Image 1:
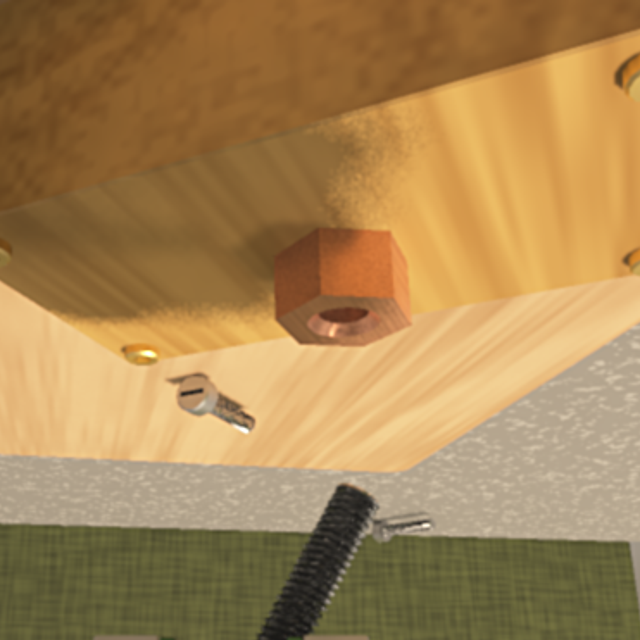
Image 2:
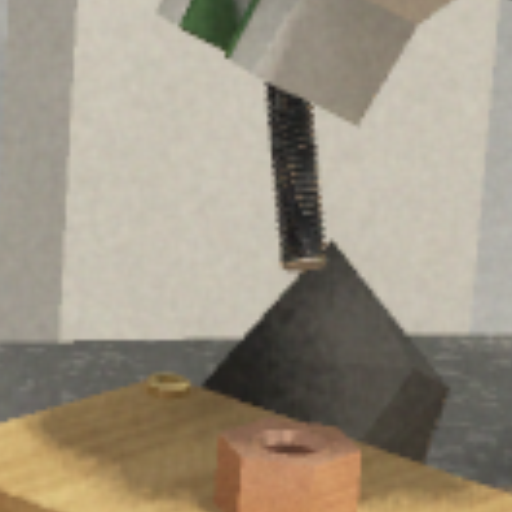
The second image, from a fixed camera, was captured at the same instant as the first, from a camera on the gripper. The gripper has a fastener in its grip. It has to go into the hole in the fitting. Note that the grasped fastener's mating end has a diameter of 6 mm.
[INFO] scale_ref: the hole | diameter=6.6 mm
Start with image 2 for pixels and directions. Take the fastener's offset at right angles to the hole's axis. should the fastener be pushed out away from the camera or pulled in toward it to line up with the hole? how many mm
pushed out away from the camera, 1 mm
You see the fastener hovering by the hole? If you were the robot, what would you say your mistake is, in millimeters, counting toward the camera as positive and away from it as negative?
+1 mm
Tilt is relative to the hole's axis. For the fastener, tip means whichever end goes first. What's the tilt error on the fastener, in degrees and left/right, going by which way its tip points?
9° right
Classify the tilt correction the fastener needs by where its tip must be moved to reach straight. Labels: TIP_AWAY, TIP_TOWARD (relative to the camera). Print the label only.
TIP_AWAY
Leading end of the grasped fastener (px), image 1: (358, 495)
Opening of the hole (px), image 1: (343, 322)
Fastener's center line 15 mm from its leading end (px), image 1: (301, 603)
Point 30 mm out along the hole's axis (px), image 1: (354, 553)
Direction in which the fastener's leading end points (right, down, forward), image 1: [0.50, -0.81, 0.32]
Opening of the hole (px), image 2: (289, 442)
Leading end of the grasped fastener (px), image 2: (304, 266)
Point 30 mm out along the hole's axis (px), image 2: (307, 207)
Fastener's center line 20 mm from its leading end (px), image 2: (289, 105)
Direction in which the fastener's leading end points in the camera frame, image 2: [0.09, 0.99, -0.12]
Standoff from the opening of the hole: 23 mm
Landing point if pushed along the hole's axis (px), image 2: (291, 444)
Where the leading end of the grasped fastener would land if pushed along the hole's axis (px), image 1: (350, 323)
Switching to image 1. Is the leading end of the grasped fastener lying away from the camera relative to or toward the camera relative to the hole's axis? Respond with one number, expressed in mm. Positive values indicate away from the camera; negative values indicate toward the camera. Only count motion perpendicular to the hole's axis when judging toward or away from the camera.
0
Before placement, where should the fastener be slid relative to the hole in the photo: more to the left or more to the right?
It should be slid more to the left.
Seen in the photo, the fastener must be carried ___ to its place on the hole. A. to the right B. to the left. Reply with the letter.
B
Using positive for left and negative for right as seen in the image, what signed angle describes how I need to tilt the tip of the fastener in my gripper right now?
29°
